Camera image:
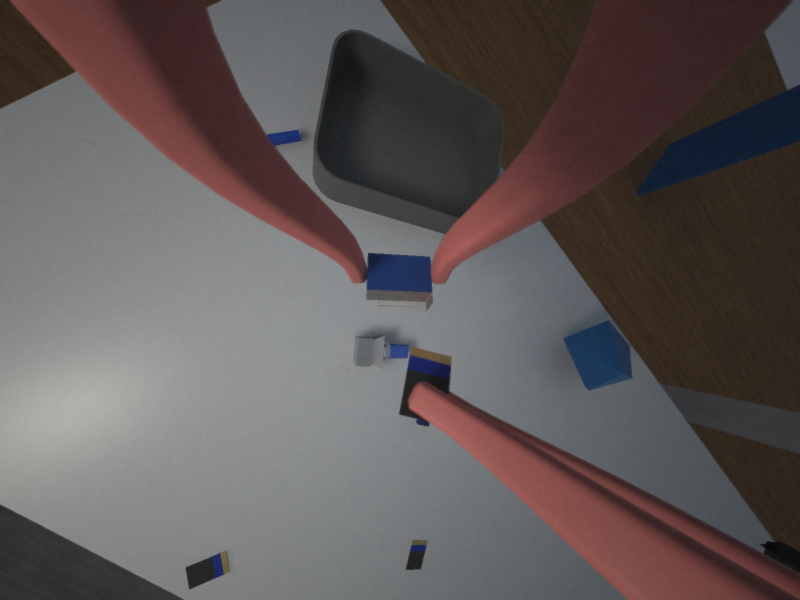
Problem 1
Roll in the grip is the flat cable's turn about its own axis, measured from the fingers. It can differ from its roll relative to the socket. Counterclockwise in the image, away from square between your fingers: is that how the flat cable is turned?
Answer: No
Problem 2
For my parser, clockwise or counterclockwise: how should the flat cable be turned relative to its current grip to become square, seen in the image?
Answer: counterclockwise
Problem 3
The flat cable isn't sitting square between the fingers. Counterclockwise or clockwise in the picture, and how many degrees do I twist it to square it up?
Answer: Counterclockwise, 29.5°
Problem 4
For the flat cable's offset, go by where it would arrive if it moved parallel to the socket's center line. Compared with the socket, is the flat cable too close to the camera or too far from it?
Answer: Too close
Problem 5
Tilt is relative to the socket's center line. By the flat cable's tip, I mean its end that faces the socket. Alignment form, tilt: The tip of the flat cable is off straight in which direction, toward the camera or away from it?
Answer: The tip is off straight by 19.5° away from the camera.
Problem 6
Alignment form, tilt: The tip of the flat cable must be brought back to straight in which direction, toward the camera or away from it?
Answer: The tip must be brought back 19.5° toward the camera.
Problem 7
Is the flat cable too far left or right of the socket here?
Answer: right
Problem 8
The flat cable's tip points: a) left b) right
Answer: b
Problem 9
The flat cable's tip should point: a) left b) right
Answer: a
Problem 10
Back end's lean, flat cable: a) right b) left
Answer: b
